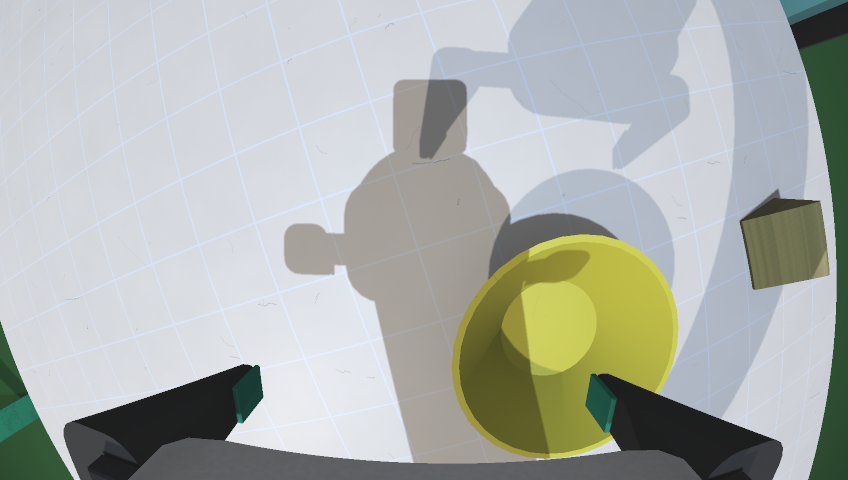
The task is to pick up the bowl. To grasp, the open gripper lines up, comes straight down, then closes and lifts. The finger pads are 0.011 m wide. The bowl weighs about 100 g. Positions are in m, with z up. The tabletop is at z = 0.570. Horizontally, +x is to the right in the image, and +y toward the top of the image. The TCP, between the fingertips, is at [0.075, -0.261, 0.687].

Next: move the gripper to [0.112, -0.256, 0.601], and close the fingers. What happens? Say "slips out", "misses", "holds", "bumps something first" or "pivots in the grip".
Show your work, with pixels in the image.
Open fingertips: [399, 298] and [594, 300]
Their height above the table: 0.031 m
Way in: clear.
The fingers overlap it by 0.017 m from their tips.
Width at the pads: 0.023 m
Once gripped, the pads press on it about 30° from head-on.
Weight: about 100 g
Center of mass: [559, 340], 0.055 m horizontally from the middle of where it's gripped
That's more twist than the pads can resist.
Answer: pivots in the grip

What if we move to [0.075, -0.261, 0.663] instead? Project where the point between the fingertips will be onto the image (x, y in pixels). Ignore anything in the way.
[425, 361]

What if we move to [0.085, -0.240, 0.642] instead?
[452, 289]
